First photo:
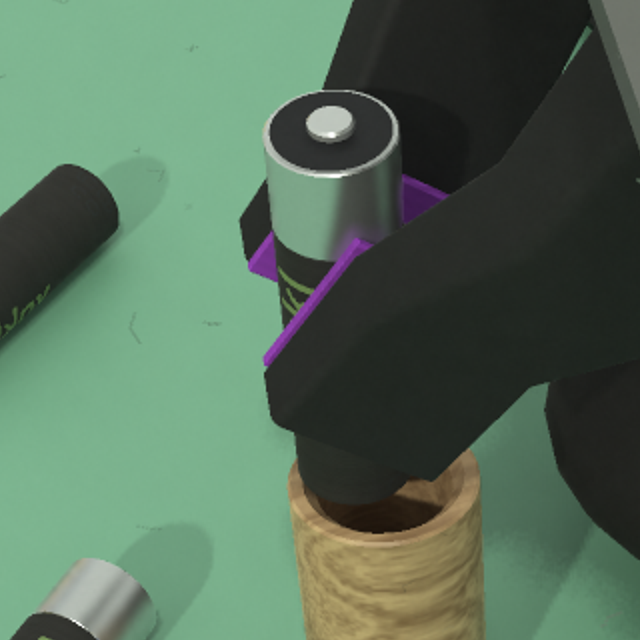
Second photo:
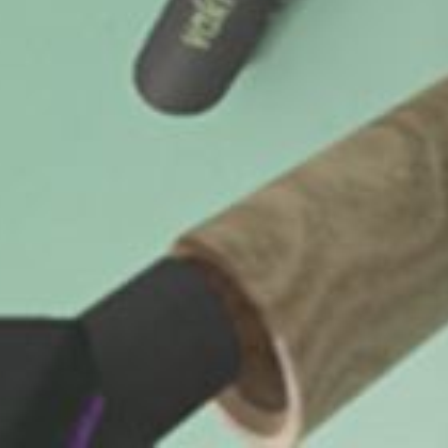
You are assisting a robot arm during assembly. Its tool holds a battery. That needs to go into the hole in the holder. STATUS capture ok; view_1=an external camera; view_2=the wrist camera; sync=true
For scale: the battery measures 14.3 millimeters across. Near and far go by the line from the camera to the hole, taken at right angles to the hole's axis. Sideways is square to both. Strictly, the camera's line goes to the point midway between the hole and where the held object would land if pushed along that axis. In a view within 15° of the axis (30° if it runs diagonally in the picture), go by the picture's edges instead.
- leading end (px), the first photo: (356, 463)
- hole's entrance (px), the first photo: (383, 477)
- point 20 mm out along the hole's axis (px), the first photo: (373, 347)
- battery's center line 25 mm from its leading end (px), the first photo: (344, 310)
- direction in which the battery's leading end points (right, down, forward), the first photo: [0.01, 0.61, 0.79]
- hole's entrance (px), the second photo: (227, 345)
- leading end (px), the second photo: (202, 316)
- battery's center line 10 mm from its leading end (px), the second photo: (105, 387)
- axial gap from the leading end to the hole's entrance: 1 mm
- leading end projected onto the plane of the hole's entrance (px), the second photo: (208, 311)
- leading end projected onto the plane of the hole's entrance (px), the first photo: (356, 467)
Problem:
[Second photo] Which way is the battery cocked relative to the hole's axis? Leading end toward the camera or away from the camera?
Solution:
toward
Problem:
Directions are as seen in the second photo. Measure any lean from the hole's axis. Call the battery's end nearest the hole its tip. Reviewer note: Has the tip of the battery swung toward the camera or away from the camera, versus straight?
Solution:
The tip has swung 3° toward the camera.
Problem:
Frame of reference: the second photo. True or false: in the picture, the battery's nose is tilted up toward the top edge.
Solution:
True
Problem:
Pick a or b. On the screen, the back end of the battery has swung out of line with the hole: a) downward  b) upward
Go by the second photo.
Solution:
a
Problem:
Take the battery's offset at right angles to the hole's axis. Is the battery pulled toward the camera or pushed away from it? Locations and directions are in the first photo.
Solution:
pushed
